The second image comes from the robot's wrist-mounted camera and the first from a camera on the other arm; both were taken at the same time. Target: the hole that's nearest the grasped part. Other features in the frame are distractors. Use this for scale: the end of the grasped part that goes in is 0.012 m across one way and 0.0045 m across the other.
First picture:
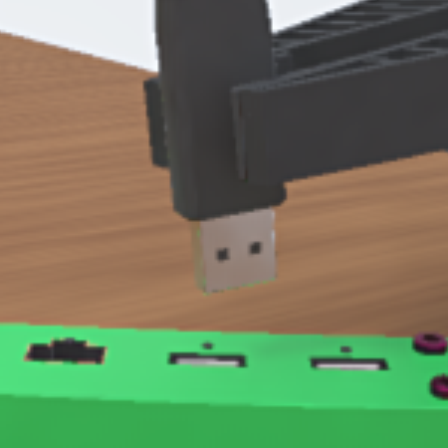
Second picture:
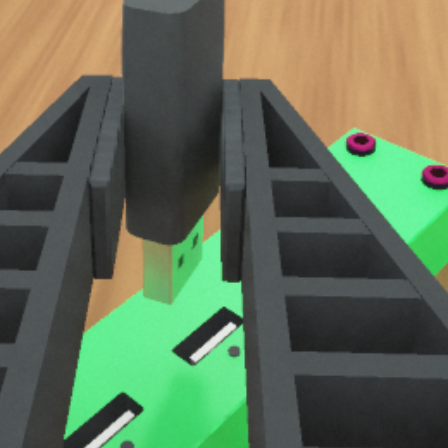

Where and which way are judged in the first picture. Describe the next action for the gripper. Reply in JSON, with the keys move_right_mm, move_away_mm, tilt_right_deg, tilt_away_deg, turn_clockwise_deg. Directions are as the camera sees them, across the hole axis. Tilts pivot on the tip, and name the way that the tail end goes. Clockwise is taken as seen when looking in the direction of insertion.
{"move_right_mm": -4.0, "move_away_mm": 2.4, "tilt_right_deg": 7, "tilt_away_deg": 0, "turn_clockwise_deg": 21}
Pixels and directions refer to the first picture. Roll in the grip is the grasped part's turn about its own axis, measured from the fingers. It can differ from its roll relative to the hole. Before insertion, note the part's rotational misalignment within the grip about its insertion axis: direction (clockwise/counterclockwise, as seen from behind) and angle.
Clockwise, 21.8°
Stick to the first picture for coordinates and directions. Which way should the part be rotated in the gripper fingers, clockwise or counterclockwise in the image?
Counterclockwise
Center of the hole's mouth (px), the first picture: (207, 359)
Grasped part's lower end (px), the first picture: (236, 283)
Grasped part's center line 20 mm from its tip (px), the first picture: (225, 155)
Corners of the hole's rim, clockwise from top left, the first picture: (168, 352), (246, 354), (247, 367), (167, 364)
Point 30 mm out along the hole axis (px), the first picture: (214, 175)
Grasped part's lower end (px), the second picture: (173, 278)
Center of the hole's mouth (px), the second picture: (209, 335)
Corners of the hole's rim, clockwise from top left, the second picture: (170, 350), (223, 305), (247, 320), (193, 367)
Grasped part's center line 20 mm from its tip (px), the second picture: (174, 163)
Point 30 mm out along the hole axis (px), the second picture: (197, 185)
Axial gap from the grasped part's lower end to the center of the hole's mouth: 13.8 mm
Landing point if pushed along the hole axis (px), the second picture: (180, 342)
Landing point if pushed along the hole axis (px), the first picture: (232, 366)
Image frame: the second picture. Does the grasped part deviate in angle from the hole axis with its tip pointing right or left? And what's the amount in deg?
5.0° left
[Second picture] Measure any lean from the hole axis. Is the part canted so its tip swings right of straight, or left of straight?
Left
